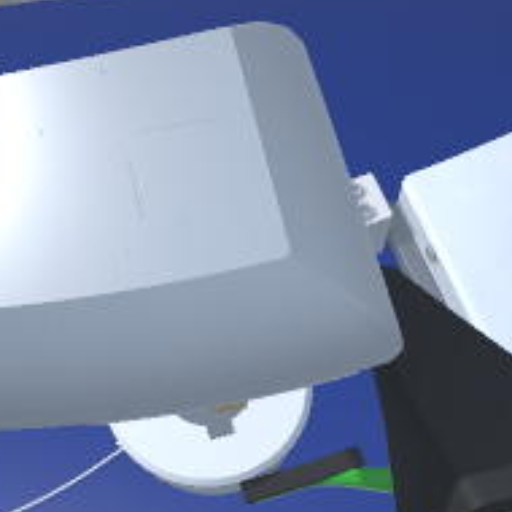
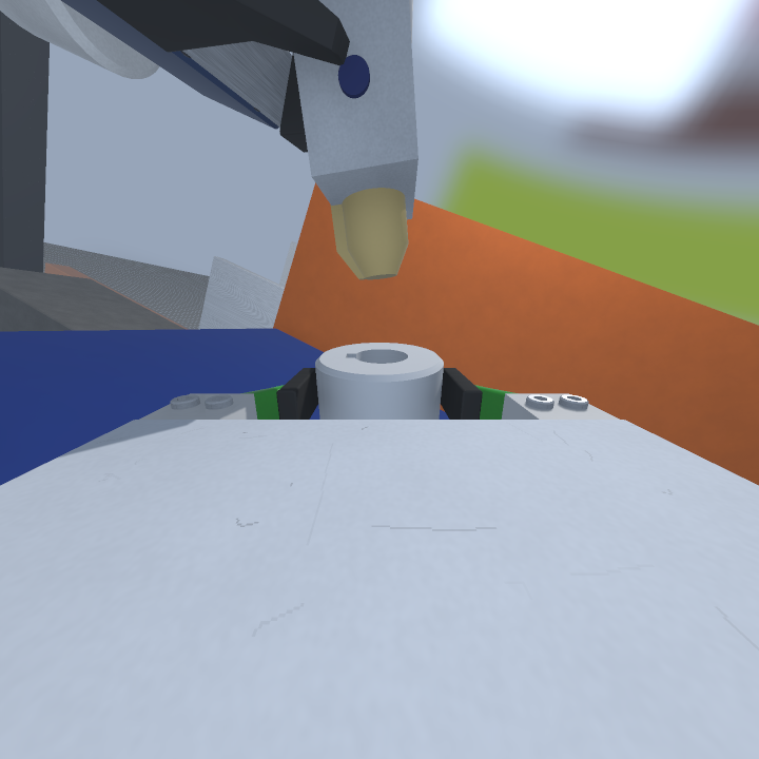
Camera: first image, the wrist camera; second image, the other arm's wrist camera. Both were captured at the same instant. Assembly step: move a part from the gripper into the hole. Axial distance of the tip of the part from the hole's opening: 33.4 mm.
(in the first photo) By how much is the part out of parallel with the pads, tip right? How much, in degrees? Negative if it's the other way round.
8
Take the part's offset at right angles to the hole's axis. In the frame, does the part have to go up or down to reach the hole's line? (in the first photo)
It has to go down in the frame.
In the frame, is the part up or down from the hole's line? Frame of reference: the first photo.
It's up from the line in the frame.
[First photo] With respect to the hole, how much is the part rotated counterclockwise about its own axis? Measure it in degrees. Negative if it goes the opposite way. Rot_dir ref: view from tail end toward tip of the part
-5
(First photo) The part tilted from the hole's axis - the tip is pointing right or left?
right
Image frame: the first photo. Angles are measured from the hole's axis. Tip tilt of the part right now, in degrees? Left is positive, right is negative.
-4°
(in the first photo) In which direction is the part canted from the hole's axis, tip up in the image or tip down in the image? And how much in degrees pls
up, 7°
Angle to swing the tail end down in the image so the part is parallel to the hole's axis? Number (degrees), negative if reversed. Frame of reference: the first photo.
-7
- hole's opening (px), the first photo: (207, 385)
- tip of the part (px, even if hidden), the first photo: (224, 350)
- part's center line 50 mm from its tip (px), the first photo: (194, 310)
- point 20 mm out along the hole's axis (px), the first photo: (204, 368)
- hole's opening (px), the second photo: (381, 355)
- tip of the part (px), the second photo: (380, 277)
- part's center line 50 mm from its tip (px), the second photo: (365, 124)
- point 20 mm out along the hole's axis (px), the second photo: (381, 310)
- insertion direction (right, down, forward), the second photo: [0.00, 0.94, 0.35]
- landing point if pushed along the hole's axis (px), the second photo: (380, 358)
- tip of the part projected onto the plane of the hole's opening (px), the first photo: (226, 381)
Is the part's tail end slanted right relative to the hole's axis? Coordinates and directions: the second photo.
no
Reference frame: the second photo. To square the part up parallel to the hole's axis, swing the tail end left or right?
right
